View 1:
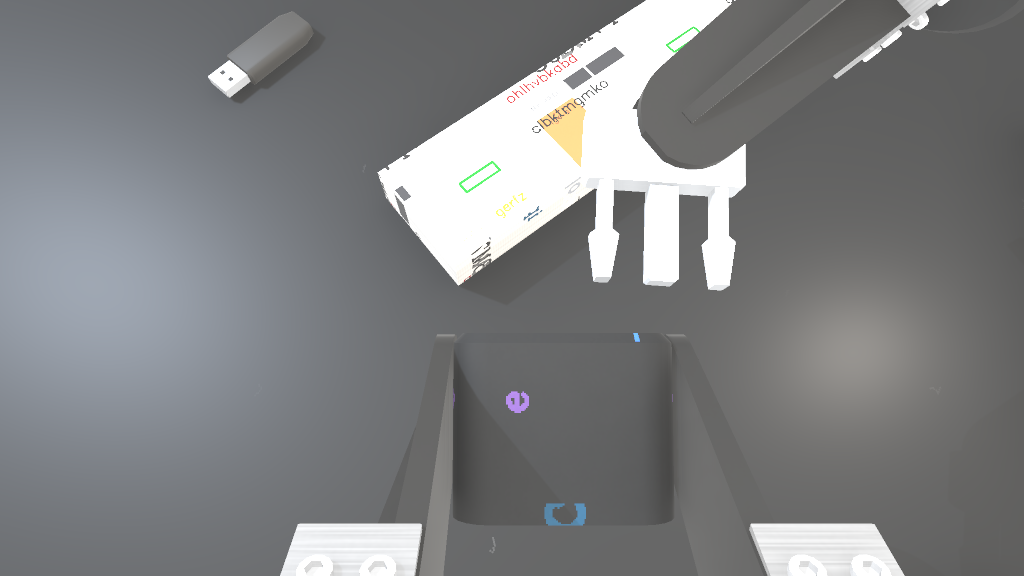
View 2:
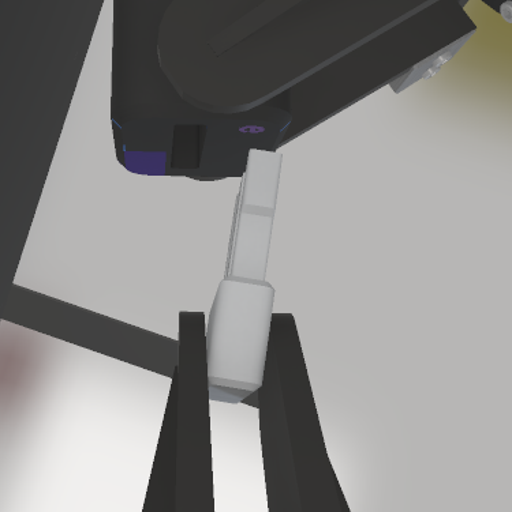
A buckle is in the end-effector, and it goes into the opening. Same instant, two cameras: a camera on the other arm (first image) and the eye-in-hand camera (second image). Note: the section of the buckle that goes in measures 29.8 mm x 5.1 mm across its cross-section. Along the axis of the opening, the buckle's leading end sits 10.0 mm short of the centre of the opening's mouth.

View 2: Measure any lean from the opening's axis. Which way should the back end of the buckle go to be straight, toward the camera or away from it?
Away from the camera, by 4°.

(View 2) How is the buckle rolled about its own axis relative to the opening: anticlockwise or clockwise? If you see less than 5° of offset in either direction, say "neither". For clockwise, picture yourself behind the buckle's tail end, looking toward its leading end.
neither

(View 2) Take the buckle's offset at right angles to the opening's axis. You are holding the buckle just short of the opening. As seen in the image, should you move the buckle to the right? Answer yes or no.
No

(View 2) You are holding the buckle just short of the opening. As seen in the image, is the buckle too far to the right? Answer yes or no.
Yes

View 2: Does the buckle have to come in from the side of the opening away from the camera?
No

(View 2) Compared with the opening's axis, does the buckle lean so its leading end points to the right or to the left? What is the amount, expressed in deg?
right, 8°

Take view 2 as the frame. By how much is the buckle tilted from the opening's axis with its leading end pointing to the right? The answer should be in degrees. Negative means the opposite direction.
8
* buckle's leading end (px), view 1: (660,283)
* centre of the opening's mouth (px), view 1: (565,332)
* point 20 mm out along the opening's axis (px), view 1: (565,242)
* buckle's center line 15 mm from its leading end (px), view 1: (661,213)
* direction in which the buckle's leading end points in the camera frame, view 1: [-0.06, 0.97, -0.22]
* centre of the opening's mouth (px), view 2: (187,148)
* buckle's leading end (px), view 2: (257,177)
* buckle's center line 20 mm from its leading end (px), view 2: (240,293)
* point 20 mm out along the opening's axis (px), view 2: (186,252)
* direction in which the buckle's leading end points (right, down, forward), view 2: [0.17, -0.96, 0.23]
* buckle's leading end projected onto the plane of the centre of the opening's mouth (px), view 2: (257,120)
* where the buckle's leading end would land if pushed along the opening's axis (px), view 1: (661,332)

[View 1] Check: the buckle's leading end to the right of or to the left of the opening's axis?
right

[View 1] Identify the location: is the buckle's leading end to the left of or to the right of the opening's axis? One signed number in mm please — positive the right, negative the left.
19.8
